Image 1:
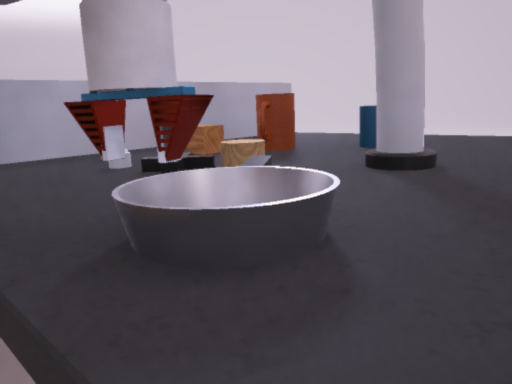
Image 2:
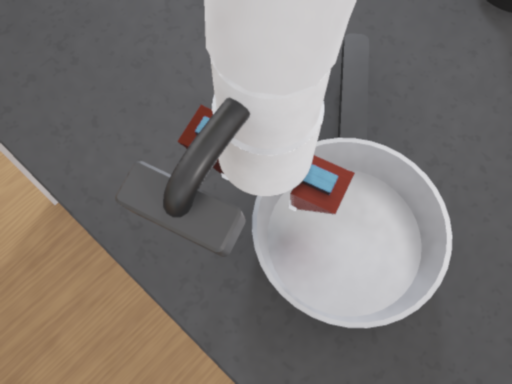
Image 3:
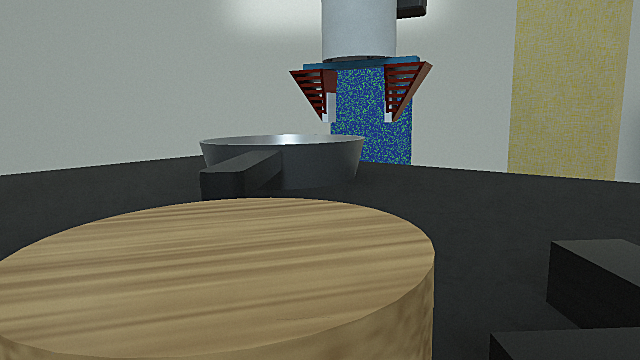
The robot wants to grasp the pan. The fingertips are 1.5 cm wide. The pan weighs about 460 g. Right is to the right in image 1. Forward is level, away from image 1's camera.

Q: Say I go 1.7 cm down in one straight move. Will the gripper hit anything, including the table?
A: No
